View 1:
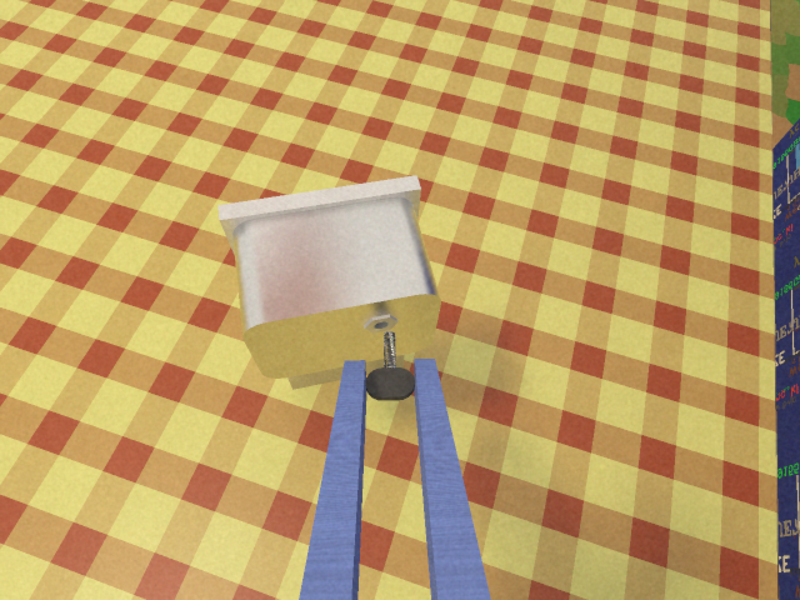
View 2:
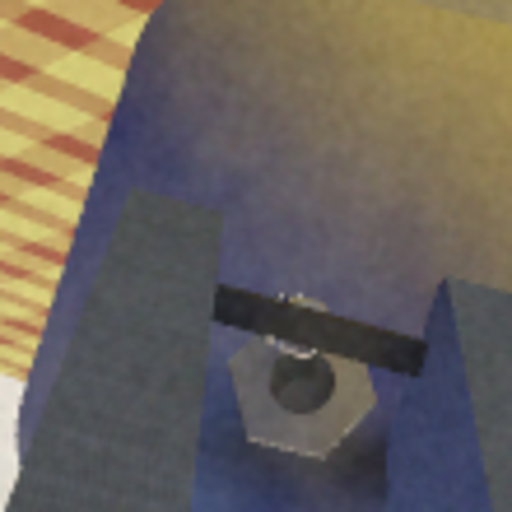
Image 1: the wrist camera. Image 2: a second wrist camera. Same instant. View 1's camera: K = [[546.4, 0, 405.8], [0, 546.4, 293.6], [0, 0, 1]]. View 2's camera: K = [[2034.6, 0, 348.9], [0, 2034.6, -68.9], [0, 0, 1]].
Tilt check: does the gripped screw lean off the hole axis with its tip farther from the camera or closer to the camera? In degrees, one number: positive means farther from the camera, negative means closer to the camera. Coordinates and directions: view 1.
14
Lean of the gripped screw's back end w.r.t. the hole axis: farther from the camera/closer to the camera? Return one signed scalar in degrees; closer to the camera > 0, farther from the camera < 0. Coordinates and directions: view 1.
14
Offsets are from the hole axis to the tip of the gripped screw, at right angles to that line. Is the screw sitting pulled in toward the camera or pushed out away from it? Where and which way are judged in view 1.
Pushed out away from the camera, 3.7 mm.
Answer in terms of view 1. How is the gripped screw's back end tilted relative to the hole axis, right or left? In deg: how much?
left, 10°
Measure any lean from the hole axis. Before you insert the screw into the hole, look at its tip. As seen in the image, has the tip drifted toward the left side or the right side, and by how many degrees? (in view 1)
The right side, 10 degrees
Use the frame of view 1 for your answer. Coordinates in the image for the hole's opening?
[381, 325]
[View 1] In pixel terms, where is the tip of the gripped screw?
[389, 334]
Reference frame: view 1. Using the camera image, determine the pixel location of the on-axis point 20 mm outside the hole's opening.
[394, 382]
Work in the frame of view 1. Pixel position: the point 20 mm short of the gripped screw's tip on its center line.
[390, 385]
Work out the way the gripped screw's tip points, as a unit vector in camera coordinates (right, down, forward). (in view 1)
[-0.04, -0.75, 0.66]
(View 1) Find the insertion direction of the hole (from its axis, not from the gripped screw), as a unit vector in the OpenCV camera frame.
[-0.22, -0.86, 0.46]
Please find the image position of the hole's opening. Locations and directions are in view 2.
[301, 380]
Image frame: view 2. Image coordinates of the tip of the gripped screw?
[283, 321]
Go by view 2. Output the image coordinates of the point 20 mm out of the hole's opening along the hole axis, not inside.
[294, 312]
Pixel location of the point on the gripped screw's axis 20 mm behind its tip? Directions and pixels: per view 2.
[313, 329]
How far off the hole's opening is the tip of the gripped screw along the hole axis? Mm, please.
2.1 mm
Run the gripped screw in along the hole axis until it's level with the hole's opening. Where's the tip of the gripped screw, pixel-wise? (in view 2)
[284, 328]
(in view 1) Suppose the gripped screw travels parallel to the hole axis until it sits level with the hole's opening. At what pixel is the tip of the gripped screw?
[388, 328]
